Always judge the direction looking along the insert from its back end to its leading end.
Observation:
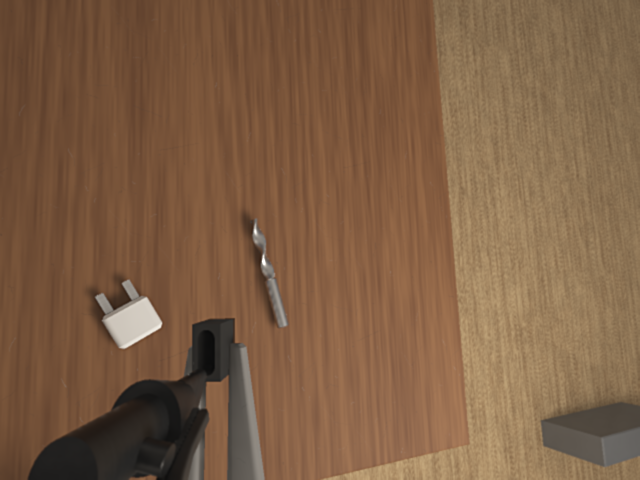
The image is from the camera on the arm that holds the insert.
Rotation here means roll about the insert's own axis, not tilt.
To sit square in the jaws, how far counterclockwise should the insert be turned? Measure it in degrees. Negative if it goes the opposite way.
14
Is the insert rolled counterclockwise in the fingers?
No
